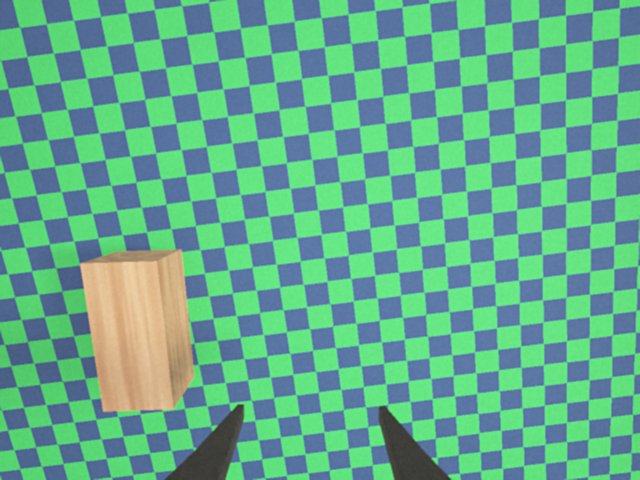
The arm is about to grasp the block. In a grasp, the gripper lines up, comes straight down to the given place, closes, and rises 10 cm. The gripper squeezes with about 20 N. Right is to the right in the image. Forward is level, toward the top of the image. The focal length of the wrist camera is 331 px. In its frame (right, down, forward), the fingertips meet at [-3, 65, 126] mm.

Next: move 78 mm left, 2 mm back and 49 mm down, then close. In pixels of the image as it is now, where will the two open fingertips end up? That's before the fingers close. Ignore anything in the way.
[114, 353] and [212, 354]

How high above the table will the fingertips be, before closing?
7 mm

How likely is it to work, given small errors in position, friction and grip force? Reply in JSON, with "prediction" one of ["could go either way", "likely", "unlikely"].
{"prediction": "likely"}

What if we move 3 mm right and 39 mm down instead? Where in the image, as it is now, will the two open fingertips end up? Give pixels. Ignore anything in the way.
[267, 357] and [370, 359]

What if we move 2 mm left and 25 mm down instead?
[251, 373] and [363, 374]

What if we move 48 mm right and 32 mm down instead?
[360, 365] and [466, 366]

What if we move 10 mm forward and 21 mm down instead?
[253, 357] and [370, 359]

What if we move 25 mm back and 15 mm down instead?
[253, 439] and [370, 440]
